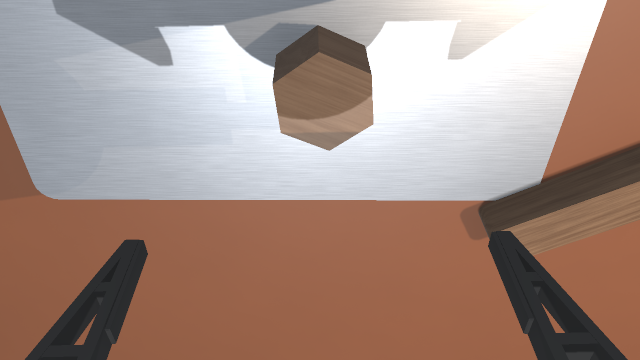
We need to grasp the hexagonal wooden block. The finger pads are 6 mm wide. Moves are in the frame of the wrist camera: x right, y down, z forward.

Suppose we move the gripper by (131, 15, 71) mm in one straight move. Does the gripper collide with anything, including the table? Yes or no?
No

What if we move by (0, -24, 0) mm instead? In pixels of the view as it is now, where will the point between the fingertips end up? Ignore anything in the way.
(318, 163)

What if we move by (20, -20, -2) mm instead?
(385, 177)

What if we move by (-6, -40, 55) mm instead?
(303, 129)

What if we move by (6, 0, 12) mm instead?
(337, 237)

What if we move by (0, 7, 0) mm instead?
(318, 264)

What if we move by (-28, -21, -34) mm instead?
(199, 173)
